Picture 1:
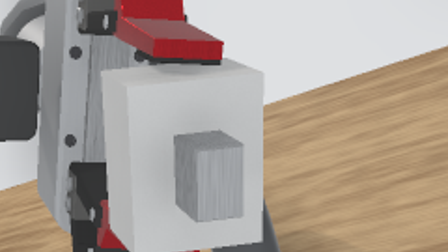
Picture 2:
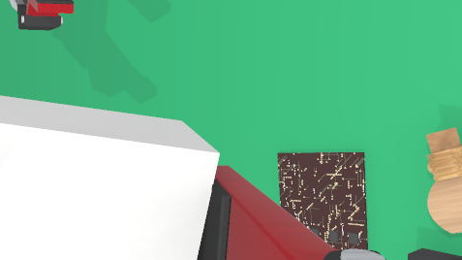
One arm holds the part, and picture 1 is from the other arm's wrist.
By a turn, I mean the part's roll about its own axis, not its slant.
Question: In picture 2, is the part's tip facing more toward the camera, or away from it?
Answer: away
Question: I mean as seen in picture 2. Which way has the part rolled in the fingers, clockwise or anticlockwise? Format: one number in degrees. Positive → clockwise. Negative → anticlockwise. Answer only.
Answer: 8
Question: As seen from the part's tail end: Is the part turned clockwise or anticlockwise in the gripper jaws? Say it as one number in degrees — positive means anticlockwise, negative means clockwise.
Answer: -8
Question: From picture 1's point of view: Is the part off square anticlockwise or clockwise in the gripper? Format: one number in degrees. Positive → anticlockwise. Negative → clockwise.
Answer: 8
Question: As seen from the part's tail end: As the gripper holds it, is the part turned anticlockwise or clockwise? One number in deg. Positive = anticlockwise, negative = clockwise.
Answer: -8
